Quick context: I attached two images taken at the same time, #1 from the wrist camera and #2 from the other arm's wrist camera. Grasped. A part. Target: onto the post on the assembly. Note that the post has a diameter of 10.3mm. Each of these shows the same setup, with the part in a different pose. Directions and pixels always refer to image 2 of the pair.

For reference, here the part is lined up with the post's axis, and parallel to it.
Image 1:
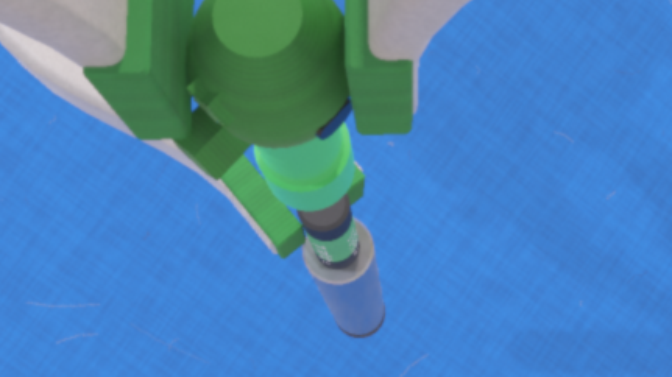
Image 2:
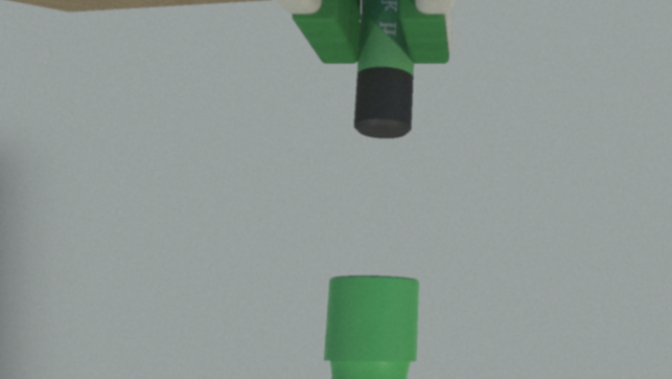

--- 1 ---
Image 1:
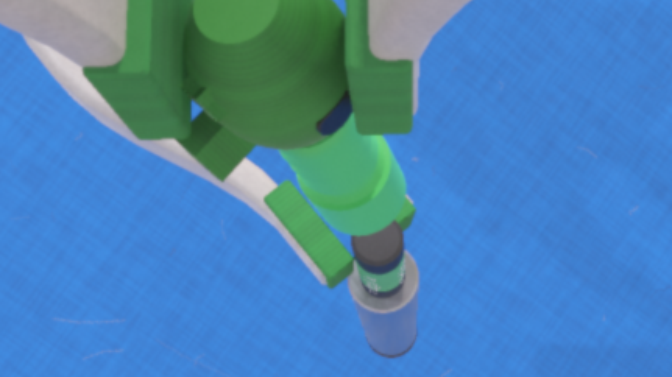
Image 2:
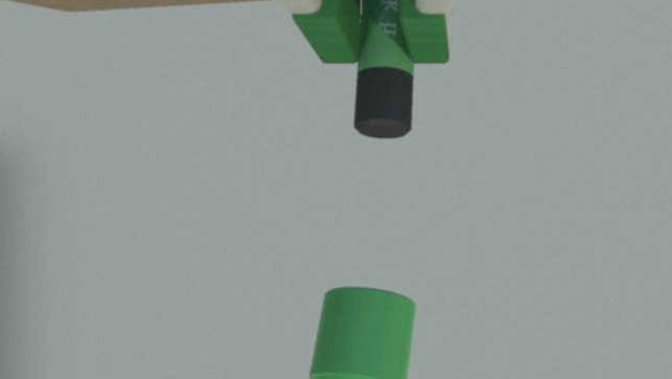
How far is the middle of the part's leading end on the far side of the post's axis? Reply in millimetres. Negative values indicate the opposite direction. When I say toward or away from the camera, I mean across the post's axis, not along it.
-2.3

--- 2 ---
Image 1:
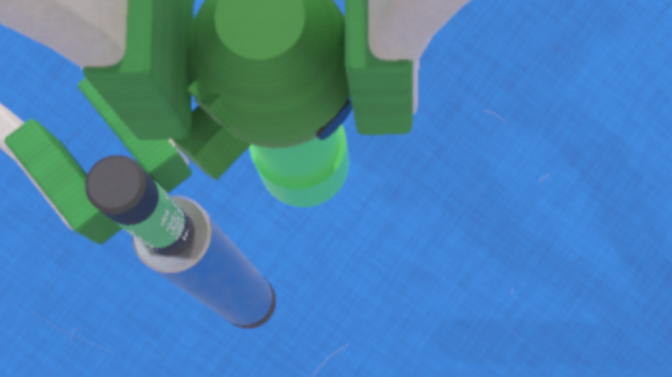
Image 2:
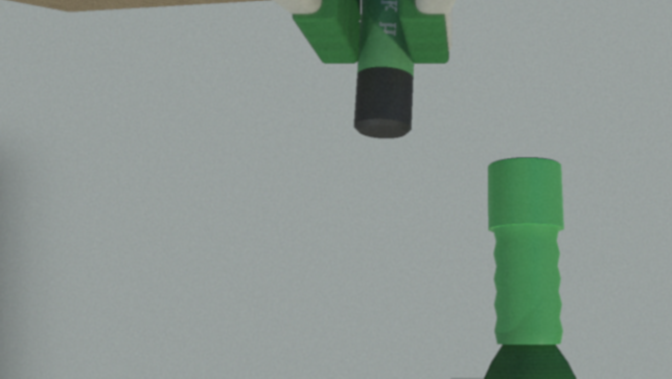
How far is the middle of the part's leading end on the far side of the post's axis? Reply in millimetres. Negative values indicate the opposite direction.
+17.5
